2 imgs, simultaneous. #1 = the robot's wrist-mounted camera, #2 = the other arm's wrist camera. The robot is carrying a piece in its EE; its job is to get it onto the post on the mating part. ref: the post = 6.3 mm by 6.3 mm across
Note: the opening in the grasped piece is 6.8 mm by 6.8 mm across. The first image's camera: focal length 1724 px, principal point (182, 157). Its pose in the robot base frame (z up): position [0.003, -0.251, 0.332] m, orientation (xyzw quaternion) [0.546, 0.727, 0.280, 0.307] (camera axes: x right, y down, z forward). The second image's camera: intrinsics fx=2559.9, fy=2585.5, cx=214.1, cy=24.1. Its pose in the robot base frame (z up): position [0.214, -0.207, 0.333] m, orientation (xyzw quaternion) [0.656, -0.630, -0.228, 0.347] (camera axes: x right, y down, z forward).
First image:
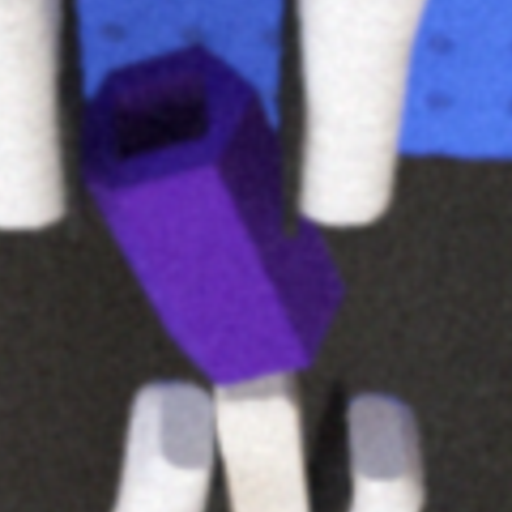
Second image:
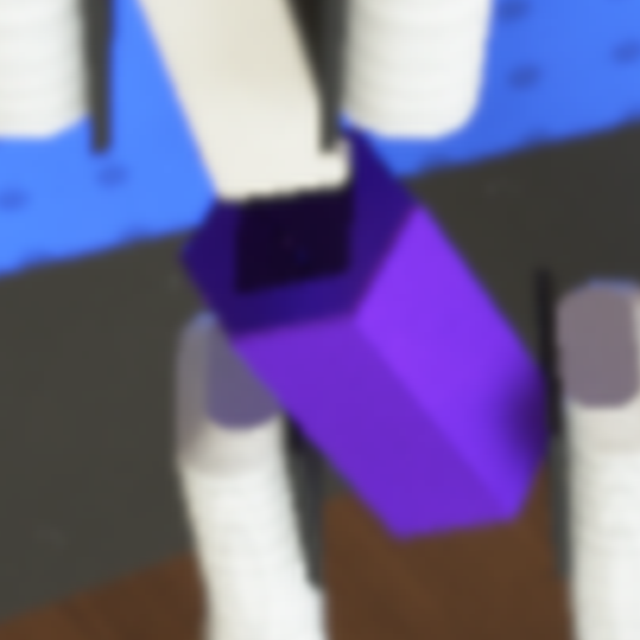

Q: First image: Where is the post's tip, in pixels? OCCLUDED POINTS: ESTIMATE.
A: (253, 376)

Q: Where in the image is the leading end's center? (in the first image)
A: (259, 316)

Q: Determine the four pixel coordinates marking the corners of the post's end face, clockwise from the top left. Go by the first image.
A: (220, 352), (285, 347), (288, 401), (221, 406)

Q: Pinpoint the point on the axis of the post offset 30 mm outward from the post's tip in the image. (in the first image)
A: (214, 112)

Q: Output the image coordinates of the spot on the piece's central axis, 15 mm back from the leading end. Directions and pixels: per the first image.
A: (197, 191)

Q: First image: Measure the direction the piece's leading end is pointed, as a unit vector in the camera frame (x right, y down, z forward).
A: [0.32, 0.65, 0.69]

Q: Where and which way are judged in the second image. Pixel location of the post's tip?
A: (283, 144)

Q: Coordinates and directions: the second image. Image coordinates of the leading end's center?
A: (293, 229)

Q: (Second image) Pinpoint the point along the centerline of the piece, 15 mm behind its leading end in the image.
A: (402, 365)

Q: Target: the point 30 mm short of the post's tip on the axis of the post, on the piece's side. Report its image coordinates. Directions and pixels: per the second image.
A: (390, 437)

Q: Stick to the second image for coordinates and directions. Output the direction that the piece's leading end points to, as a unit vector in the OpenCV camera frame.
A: [-0.43, -0.56, -0.71]

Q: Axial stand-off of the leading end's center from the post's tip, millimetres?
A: 7.6 mm

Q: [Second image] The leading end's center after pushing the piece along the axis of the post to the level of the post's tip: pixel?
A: (262, 146)

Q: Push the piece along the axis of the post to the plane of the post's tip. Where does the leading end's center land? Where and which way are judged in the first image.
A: (267, 374)

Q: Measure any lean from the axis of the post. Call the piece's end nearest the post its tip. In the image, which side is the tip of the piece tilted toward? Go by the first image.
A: Right

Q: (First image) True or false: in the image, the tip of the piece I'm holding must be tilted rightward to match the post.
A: False
